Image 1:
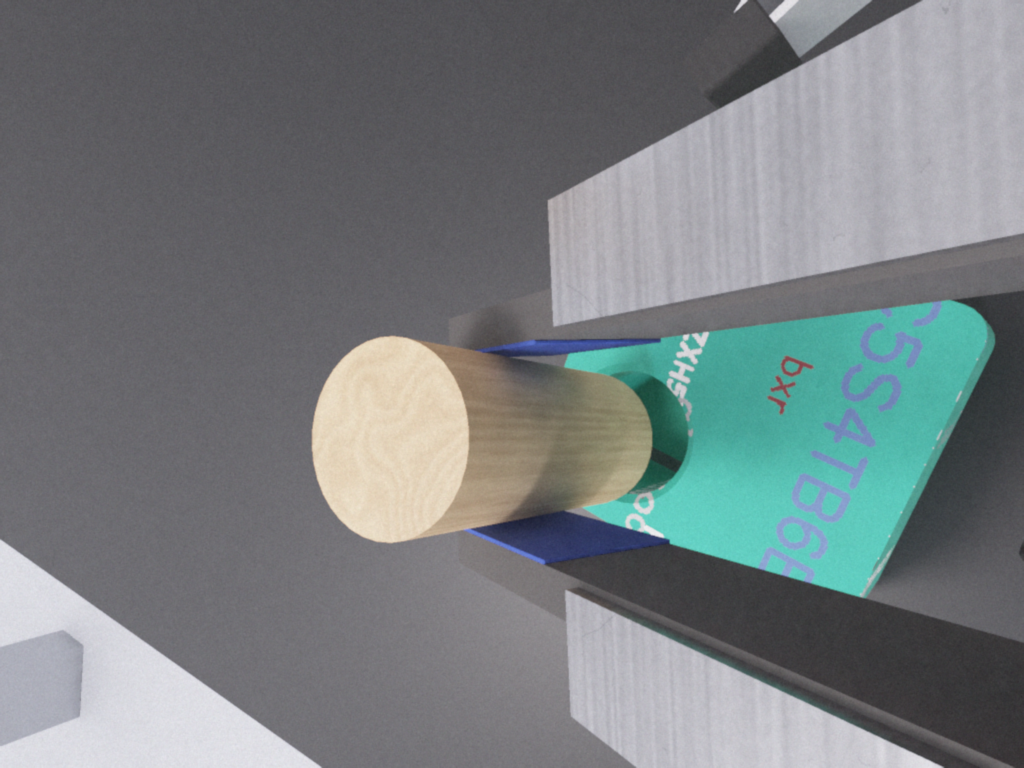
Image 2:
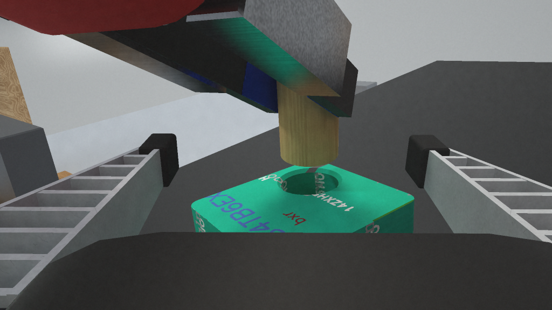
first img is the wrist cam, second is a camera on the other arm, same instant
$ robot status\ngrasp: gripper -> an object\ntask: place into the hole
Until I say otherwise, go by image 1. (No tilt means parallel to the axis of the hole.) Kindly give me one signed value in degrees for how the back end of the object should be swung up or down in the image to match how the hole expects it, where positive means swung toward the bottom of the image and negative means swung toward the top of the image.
+4°

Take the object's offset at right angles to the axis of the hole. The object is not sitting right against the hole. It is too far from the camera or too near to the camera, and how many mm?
Too far from the camera, by 1.8 mm.

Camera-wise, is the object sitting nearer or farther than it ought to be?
farther

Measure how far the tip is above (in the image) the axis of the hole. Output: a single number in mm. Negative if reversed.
+0.3

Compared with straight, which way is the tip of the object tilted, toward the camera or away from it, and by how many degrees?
Away from the camera, 5°

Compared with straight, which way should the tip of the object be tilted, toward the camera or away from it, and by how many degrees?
Toward the camera, 5°
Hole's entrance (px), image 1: [626, 433]
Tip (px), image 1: [589, 438]
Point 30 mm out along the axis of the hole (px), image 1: [563, 444]
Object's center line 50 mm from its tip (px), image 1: [466, 438]
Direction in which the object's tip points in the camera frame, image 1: [0.52, 0.06, 0.85]
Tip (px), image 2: [309, 153]
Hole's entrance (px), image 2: [309, 180]
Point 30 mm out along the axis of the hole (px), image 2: [305, 127]
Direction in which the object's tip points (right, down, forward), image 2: [0.05, 0.89, 0.44]
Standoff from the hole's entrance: 15.0 mm
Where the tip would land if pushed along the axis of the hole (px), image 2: [310, 179]
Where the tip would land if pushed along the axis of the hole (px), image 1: [619, 433]

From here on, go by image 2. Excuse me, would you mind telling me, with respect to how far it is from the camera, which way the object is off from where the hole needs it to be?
Too far from the camera

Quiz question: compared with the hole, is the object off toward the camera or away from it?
Away from it
